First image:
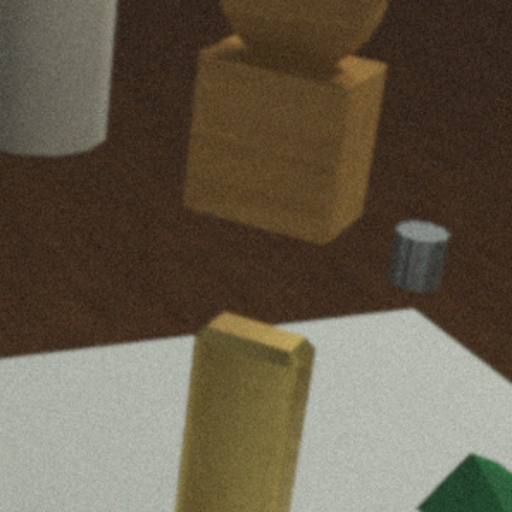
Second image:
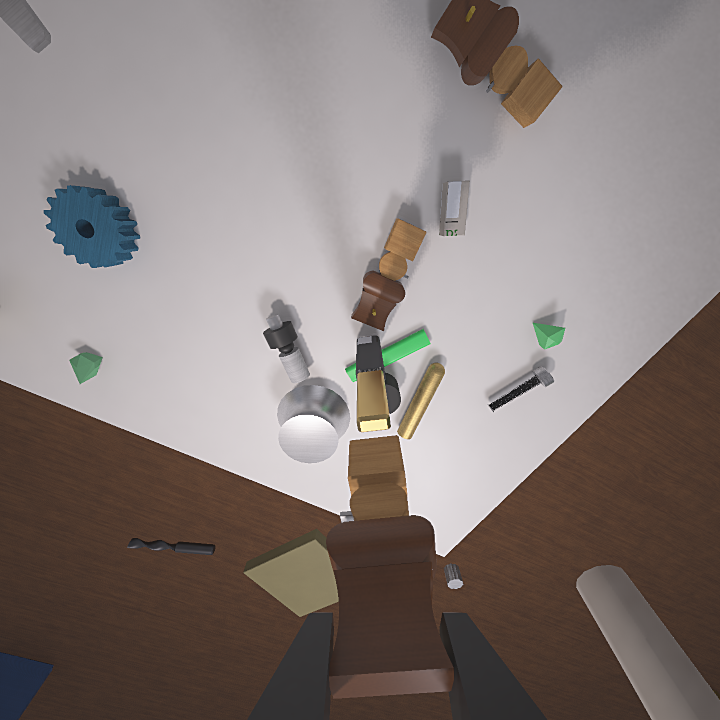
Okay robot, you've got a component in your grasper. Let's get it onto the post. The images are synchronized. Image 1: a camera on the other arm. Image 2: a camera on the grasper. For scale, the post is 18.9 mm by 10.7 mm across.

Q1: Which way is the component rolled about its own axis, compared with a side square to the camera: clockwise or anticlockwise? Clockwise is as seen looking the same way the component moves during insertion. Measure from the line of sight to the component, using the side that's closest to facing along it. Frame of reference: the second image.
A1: anticlockwise
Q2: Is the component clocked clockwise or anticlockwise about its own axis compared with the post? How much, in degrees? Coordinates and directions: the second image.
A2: 0 degrees
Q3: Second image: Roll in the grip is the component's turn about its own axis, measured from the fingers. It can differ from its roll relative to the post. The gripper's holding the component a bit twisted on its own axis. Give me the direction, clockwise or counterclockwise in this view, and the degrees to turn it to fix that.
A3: Clockwise, 8°
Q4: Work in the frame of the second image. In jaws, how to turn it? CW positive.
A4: +8°
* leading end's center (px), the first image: (272, 210)
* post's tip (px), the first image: (256, 331)
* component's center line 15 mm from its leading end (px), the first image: (285, 116)
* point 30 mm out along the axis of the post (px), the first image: (281, 153)
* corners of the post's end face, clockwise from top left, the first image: (207, 326), (224, 312), (306, 336), (290, 351)
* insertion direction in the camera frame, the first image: [-0.09, 0.84, 0.53]
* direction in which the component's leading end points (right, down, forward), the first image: [-0.09, 0.85, 0.53]
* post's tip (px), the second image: (373, 425)
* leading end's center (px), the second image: (375, 450)
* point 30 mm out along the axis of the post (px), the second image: (376, 463)
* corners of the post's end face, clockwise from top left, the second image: (359, 422), (386, 418), (387, 428), (361, 431)
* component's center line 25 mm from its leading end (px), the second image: (378, 490)
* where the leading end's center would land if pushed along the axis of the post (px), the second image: (374, 425)
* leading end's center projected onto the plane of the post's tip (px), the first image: (255, 331)
